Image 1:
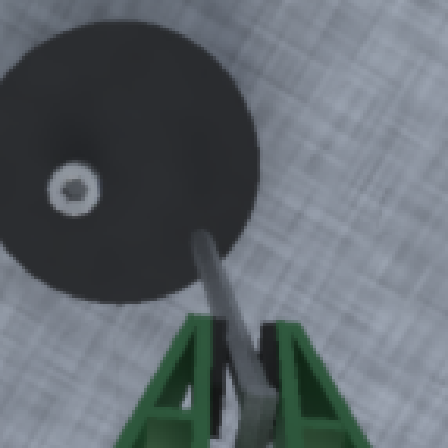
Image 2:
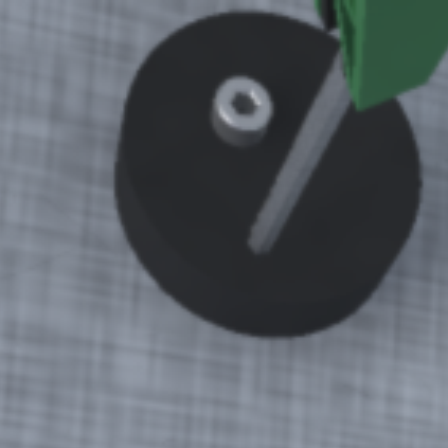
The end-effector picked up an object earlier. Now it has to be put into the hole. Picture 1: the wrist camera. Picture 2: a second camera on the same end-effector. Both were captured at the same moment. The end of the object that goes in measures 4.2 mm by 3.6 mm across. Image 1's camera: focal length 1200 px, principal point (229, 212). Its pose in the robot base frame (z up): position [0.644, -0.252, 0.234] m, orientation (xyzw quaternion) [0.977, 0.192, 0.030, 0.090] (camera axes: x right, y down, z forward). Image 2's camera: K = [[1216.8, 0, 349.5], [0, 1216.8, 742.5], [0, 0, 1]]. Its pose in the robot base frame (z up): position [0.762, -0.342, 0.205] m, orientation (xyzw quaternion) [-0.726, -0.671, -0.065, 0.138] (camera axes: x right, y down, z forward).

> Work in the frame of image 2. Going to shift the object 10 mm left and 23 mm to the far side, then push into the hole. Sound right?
Not yet. Swing the object's rear end 2.1° left and 4.7° to the far side, pivoting on its tip. Twist it 13.3° clockwise, as seen from its rear end. Then make that move, and push it straight in.

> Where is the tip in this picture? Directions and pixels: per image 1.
(200, 239)

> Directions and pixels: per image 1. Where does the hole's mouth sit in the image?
(73, 190)

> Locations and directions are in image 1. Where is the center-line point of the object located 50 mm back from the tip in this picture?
(229, 323)

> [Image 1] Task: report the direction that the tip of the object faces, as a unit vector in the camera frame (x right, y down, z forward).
[-0.11, -0.22, 0.97]

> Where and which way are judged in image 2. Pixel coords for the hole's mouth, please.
(244, 102)

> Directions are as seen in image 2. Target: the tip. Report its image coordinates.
(259, 242)

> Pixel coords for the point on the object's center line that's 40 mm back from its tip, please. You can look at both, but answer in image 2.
(324, 116)

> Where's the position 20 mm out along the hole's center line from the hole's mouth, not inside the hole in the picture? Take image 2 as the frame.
(270, 20)

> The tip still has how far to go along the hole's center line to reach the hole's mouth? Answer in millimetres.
0 mm

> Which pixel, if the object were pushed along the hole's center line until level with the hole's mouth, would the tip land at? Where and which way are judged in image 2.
(258, 243)

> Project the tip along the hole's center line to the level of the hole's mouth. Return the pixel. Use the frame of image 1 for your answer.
(200, 238)
